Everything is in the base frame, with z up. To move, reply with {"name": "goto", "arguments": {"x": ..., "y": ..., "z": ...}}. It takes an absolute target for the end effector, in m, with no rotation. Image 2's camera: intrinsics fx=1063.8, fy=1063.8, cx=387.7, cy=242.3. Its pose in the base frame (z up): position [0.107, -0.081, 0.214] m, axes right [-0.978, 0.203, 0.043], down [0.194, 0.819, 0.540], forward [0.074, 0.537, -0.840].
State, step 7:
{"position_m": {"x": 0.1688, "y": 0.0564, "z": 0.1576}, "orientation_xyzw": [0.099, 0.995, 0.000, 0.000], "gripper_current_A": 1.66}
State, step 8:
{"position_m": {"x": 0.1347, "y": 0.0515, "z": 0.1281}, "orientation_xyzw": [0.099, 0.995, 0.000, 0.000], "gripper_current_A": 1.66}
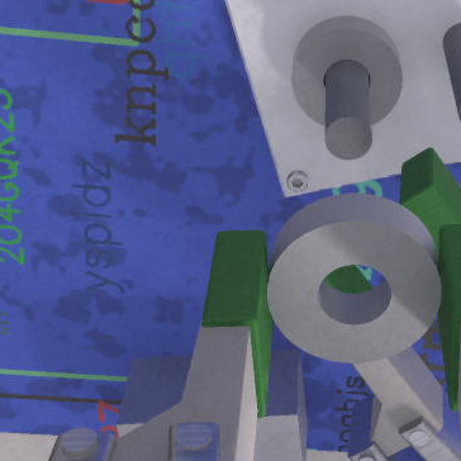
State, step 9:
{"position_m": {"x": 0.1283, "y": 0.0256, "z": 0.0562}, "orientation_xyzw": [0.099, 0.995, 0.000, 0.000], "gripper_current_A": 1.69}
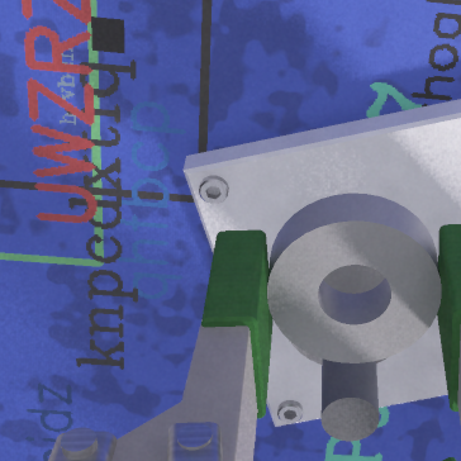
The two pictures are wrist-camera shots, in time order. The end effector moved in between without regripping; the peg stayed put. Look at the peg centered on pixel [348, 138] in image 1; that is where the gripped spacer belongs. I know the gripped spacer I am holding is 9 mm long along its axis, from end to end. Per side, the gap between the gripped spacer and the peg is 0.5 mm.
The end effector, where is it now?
{"x": 0.1283, "y": 0.0256, "z": 0.0562}
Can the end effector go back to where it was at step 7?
{"name": "goto", "arguments": {"x": 0.1688, "y": 0.0564, "z": 0.1576}}
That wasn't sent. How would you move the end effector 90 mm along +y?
{"name": "goto", "arguments": {"x": 0.1283, "y": 0.1156, "z": 0.0562}}
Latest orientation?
[0.099, 0.995, 0.000, 0.000]
